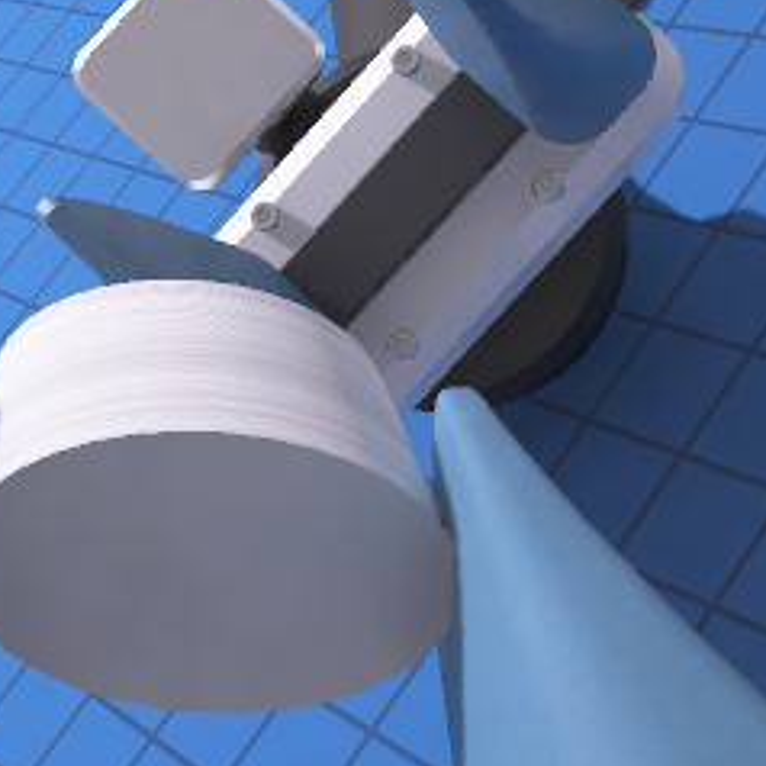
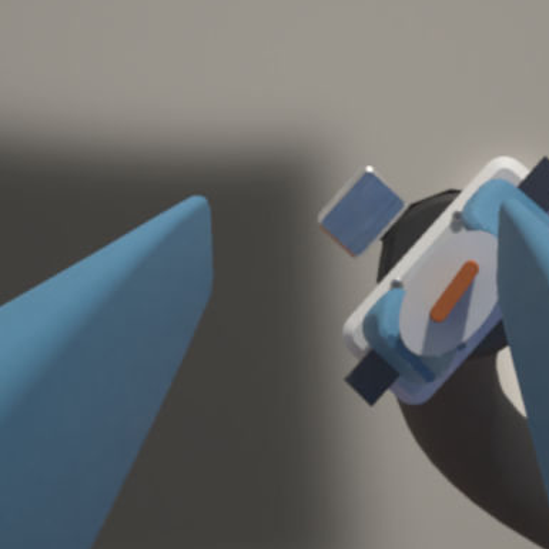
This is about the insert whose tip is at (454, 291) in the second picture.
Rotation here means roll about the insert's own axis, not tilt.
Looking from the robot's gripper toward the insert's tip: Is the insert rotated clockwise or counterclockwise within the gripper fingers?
clockwise

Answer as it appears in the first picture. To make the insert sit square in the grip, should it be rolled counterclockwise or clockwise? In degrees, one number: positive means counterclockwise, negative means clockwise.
6

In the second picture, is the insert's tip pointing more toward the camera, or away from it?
toward

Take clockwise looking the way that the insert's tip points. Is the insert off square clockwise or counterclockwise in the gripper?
clockwise
